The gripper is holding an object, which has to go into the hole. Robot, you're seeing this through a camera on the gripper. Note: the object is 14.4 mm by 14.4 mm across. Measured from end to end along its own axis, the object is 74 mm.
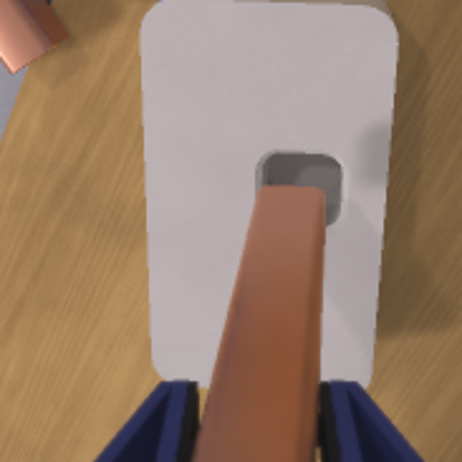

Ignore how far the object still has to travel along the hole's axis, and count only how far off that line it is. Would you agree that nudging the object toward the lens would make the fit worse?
Yes
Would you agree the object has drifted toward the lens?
Yes
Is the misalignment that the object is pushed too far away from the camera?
No
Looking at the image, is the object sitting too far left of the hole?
Yes
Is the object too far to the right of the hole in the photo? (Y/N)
N
